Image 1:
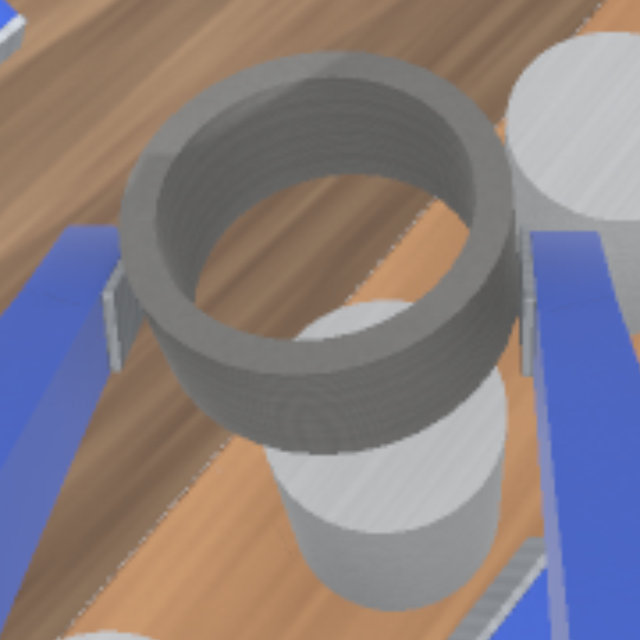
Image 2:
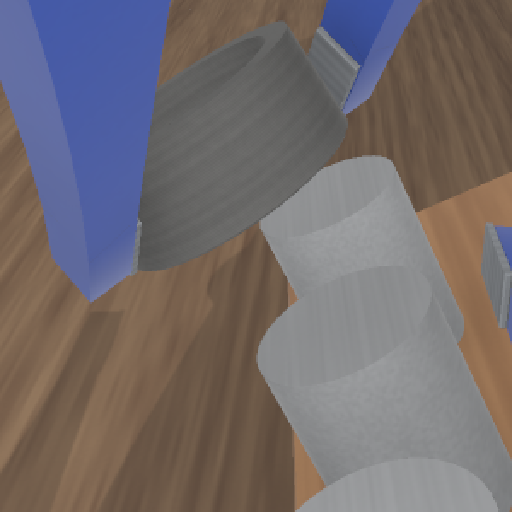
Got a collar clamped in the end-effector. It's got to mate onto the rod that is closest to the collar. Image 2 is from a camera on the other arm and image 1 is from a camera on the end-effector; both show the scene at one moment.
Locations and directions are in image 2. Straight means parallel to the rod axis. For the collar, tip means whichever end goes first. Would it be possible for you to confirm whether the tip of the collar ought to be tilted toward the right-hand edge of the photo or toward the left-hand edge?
It ought to be tilted toward the left-hand edge.

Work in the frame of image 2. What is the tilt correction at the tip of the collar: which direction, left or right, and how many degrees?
Left, 7°

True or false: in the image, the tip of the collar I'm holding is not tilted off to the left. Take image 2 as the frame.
True

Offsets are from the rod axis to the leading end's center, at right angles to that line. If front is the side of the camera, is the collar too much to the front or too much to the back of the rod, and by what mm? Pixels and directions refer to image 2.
Too much to the back, 1.2 mm.

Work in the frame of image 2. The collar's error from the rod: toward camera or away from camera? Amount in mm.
Away from camera, 1.2 mm.

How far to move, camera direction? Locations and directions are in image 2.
1.2 mm toward the camera.

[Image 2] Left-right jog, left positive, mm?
-3.9 mm

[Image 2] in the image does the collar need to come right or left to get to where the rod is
right

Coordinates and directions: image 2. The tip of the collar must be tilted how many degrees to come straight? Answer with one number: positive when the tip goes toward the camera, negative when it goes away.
-4°

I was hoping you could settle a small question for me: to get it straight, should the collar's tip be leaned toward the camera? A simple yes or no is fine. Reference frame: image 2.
No

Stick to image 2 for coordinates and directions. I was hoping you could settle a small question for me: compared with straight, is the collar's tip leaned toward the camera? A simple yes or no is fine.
Yes
